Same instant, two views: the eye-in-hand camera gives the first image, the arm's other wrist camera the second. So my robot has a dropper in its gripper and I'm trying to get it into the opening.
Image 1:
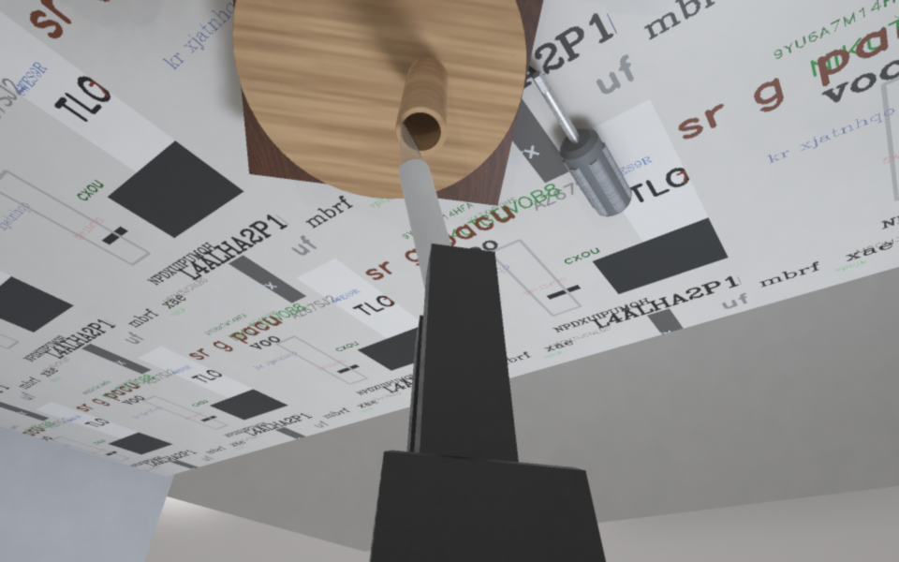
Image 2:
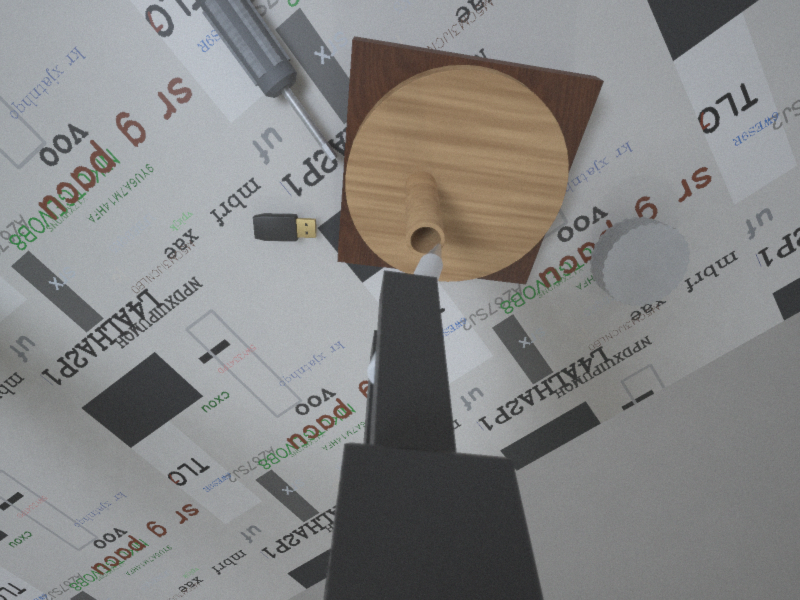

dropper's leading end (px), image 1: [402, 126]
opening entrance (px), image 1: [420, 131]
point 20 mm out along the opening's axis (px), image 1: [417, 156]
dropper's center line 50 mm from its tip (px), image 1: [427, 225]
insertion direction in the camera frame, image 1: [0.00, -0.60, 0.80]
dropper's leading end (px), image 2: [439, 245]
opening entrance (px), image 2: [425, 240]
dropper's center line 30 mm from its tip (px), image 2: [429, 269]
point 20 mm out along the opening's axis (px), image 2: [427, 264]
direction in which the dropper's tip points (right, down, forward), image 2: [0.20, -0.42, 0.88]
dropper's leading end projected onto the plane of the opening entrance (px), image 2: [439, 244]
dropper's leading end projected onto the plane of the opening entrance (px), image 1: [402, 125]
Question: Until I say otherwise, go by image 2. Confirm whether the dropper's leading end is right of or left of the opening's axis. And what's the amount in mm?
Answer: right, 5.8 mm
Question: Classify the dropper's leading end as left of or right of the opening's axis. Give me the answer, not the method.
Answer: right
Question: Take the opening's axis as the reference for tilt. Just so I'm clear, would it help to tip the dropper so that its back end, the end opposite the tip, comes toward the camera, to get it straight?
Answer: No
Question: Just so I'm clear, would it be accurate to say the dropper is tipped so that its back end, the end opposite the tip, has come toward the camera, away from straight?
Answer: Yes
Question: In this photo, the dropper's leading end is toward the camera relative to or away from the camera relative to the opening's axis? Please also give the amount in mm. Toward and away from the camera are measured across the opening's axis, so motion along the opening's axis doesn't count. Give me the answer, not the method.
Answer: away, 3.0 mm
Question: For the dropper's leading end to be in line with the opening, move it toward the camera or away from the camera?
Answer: toward
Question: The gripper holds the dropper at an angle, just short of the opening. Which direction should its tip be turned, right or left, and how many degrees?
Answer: Left, 10 degrees
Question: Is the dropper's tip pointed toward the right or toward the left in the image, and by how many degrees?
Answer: Toward the right, 10°
